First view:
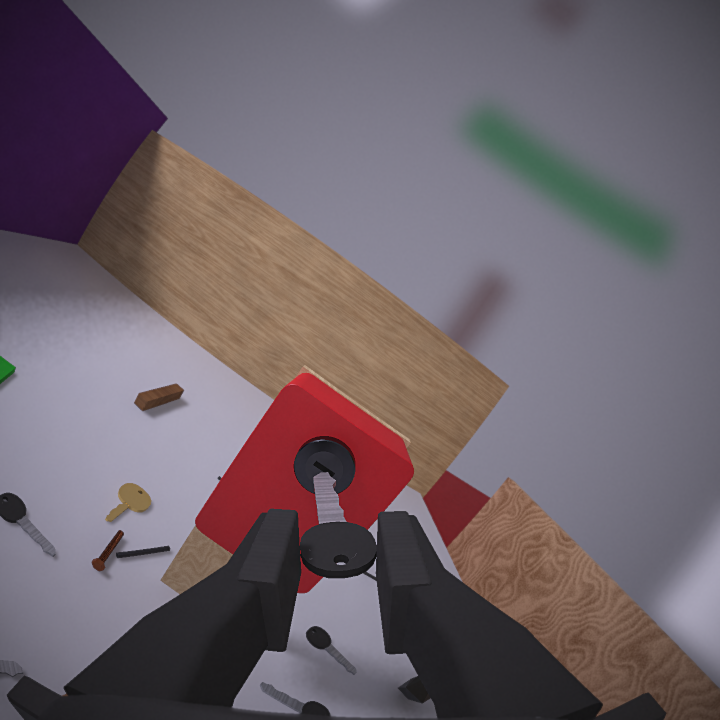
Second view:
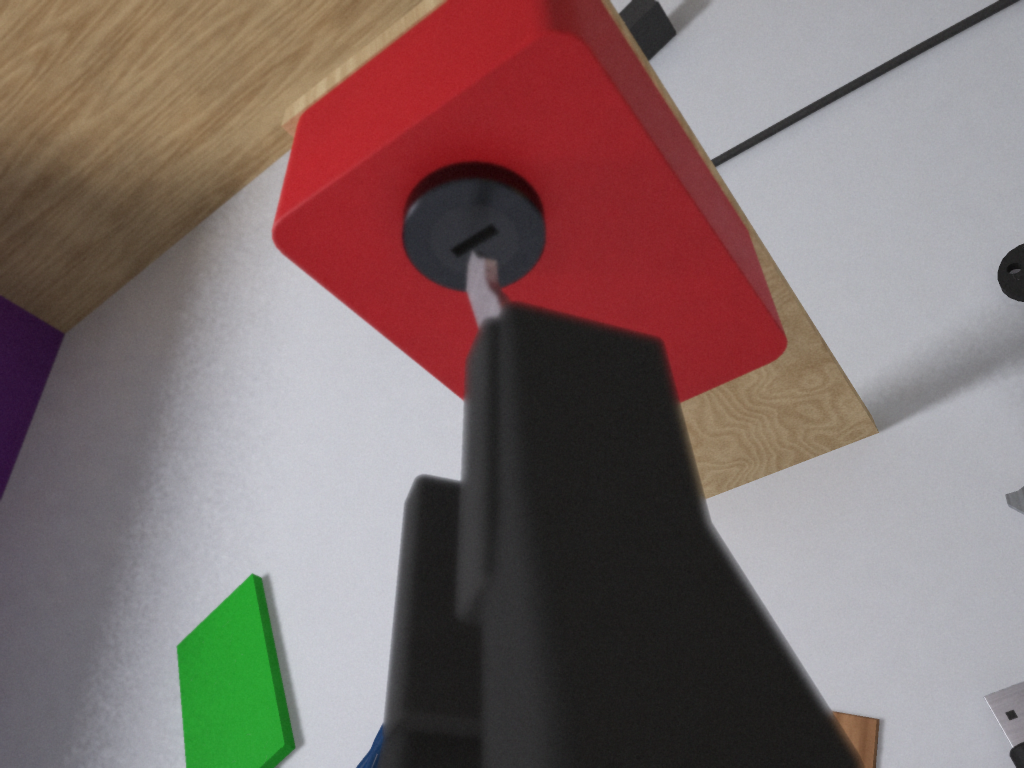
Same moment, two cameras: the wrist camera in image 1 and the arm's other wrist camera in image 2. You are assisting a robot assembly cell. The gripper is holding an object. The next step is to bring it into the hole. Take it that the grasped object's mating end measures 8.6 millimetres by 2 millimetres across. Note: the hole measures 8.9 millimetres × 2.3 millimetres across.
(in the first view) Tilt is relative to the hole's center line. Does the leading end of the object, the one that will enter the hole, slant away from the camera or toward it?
toward

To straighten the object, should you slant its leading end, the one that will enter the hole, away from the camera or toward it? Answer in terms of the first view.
away

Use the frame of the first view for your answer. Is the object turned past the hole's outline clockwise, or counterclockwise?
counterclockwise

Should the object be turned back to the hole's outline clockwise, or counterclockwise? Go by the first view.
clockwise

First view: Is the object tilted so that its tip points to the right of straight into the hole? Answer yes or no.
no

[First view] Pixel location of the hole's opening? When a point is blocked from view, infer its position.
[324, 469]

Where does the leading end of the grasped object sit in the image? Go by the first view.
[324, 474]

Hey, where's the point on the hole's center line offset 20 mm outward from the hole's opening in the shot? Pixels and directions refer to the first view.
[318, 491]

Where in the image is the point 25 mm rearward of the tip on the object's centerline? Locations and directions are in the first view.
[331, 515]

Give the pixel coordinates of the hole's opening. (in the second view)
[474, 240]

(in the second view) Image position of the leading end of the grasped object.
[476, 258]

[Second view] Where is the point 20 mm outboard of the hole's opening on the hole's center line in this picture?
[475, 326]

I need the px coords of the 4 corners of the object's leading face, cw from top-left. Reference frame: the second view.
[472, 250], [484, 252], [479, 265], [468, 264]

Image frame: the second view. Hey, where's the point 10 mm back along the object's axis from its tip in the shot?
[488, 293]

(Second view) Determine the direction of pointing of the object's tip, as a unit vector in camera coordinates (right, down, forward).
[-0.22, -0.65, 0.73]

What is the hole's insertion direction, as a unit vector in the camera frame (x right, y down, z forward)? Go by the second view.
[-0.04, -0.75, 0.66]

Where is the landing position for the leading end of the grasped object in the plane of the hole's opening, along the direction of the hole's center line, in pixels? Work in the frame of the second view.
[476, 238]

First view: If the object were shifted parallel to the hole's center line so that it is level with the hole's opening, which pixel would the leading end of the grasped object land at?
[325, 469]

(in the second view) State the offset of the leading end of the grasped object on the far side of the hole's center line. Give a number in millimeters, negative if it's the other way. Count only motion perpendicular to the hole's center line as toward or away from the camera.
-0.6

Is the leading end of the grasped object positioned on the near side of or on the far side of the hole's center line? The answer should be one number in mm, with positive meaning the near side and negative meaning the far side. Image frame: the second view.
0.6
